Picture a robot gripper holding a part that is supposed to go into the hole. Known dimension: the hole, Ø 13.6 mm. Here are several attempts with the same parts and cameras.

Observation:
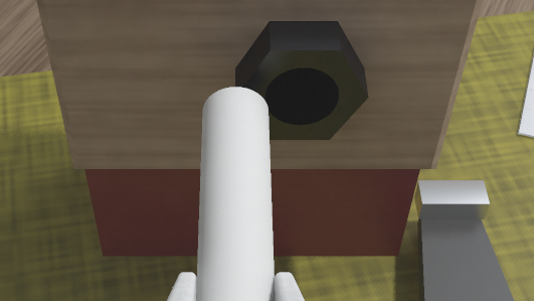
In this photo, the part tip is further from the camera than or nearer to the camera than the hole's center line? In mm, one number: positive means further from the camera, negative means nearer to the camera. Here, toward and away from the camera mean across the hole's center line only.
-1.1
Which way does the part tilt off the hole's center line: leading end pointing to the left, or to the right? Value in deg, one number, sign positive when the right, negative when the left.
0
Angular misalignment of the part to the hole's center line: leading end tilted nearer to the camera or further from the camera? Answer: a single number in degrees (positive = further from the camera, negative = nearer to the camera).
0
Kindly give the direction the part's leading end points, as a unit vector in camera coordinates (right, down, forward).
[0.00, -0.80, 0.60]
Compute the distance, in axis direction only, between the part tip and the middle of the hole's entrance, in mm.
4.5 mm

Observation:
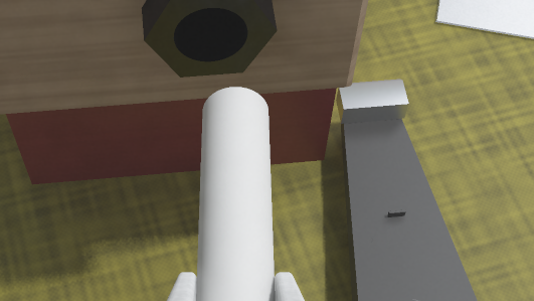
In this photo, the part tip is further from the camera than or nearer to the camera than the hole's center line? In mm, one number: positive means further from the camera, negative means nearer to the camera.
4.6
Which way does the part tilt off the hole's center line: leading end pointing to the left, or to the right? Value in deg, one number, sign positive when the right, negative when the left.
5
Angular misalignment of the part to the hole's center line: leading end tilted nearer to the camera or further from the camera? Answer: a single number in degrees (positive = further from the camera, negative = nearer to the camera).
10
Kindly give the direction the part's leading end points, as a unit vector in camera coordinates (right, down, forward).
[0.00, -0.80, 0.60]
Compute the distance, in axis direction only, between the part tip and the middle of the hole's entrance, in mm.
14.5 mm

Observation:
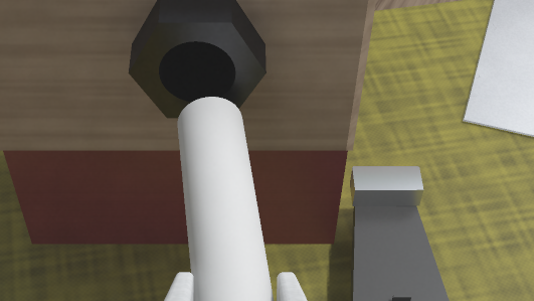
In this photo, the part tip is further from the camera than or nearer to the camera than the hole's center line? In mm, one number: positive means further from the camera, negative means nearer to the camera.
7.8
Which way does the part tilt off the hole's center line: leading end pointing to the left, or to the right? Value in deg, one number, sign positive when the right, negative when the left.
-6
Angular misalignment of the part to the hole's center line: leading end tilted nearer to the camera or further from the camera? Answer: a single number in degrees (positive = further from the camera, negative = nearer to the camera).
4
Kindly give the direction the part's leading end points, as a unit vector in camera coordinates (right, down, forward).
[-0.10, -0.76, 0.64]
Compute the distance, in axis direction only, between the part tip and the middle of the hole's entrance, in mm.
4.3 mm
